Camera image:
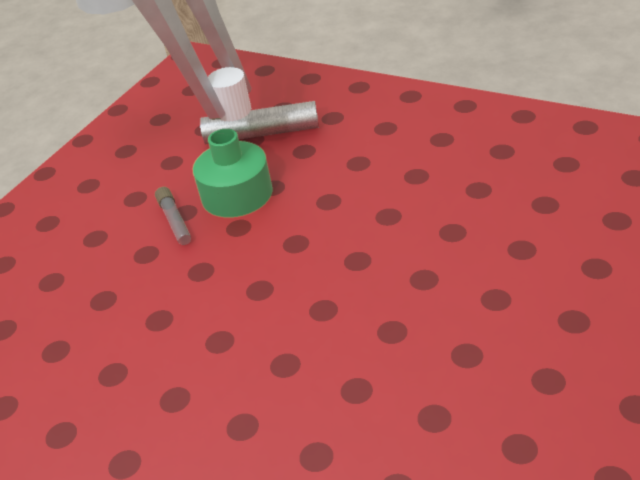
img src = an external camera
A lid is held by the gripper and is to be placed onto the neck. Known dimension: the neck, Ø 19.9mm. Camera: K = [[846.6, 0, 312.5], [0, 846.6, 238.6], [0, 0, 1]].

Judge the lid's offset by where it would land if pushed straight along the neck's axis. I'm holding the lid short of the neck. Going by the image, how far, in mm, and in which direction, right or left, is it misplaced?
11.0 mm, right

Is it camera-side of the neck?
No.
